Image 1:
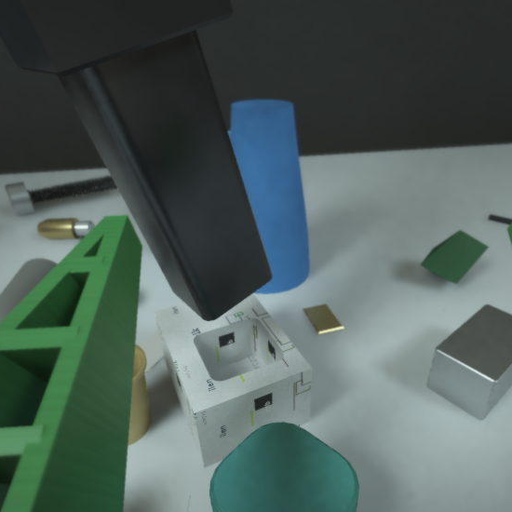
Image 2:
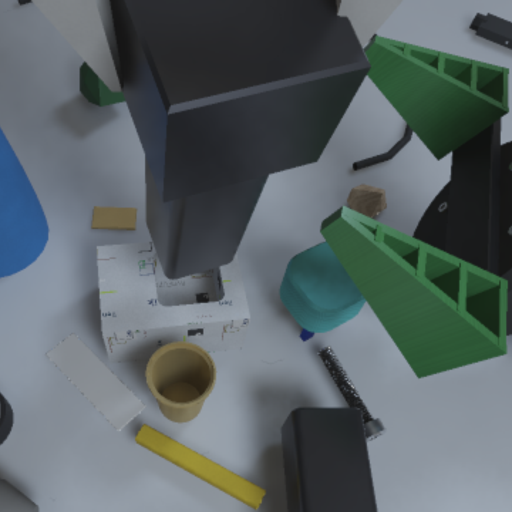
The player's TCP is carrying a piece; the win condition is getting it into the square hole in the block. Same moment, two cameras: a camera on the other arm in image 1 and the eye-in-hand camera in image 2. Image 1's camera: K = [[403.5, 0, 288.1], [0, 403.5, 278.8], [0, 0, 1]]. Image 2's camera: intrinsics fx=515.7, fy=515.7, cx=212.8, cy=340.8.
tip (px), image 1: x=222, y=284
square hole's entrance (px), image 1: x=237, y=346
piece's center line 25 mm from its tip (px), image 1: x=200, y=232
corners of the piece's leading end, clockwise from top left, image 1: x=174, y=290, x=231, y=253, x=273, y=278, x=210, y=323
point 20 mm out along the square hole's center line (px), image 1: x=234, y=310
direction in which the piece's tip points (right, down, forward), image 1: [0.21, 0.75, 0.63]
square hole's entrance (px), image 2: x=188, y=275
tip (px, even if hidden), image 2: x=189, y=239
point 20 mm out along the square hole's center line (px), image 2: x=188, y=251
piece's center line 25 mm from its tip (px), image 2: x=194, y=213
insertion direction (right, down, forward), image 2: [-0.06, 0.45, 0.89]
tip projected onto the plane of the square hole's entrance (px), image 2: x=188, y=282
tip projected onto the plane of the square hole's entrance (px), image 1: x=229, y=348
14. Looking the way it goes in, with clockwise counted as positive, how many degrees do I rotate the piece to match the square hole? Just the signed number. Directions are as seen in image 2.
+12
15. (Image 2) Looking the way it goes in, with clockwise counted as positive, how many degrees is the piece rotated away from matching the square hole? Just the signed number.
-12
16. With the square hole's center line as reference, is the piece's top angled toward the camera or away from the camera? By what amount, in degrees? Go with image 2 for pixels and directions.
14 deg toward
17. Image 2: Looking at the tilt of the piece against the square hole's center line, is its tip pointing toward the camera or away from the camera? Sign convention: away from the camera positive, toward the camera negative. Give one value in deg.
14
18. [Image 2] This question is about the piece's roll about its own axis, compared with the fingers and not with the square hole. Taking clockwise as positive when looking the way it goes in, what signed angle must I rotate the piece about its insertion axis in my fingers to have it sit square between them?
20°
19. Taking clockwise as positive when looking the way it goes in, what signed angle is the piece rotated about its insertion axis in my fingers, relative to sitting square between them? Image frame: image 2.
-20°
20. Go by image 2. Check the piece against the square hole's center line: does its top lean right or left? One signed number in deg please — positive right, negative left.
4
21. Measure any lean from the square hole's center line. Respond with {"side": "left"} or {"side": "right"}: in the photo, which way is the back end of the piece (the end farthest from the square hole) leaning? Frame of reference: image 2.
{"side": "right"}
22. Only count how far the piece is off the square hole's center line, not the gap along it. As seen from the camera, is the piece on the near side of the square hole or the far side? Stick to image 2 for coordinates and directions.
near
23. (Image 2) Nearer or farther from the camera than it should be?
nearer
